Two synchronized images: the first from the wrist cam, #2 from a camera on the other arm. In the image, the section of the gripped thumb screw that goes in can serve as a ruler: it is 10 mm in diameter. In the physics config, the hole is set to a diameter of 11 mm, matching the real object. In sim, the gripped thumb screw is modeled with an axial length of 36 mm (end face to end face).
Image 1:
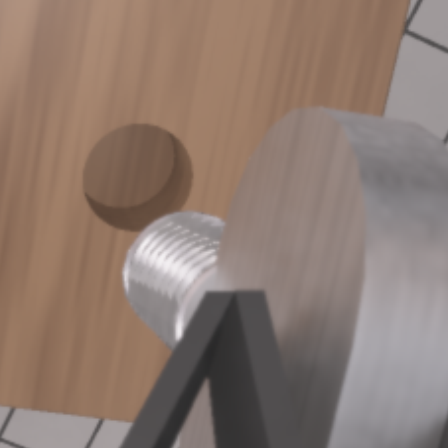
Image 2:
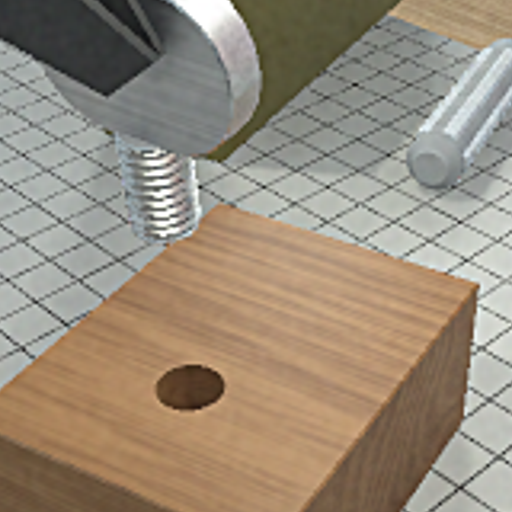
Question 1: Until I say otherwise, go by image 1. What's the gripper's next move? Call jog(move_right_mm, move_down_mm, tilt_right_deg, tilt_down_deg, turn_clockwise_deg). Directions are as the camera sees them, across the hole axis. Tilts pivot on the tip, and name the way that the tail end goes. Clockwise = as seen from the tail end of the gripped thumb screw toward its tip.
jog(0.7, -1.3, -6, 2, 0)

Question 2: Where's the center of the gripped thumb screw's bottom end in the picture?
(183, 270)

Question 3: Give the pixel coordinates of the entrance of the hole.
(137, 178)

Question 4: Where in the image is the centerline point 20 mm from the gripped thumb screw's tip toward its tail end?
(273, 347)

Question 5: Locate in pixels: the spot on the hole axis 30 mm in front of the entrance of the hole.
(195, 257)

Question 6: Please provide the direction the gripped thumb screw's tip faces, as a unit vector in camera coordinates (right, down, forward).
[-0.10, -0.25, 0.96]

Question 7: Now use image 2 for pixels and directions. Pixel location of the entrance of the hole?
(190, 387)

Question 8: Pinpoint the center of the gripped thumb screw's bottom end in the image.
(165, 223)

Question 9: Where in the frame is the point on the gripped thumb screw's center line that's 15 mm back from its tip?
(151, 129)

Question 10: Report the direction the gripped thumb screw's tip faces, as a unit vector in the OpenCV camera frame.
[0.01, 0.64, 0.77]

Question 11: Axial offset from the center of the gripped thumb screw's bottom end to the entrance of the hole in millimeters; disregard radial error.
29 mm

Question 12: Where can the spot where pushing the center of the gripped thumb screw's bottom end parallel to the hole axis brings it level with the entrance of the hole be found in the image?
(184, 382)

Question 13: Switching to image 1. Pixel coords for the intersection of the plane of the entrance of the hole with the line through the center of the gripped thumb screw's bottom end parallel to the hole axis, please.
(130, 190)
